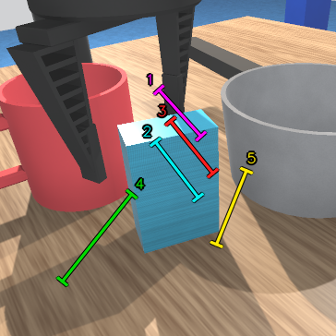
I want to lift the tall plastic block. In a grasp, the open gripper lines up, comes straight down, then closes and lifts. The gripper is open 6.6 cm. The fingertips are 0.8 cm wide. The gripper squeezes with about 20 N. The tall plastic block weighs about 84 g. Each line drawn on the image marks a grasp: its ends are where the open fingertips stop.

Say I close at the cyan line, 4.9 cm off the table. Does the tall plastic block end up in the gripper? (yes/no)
yes
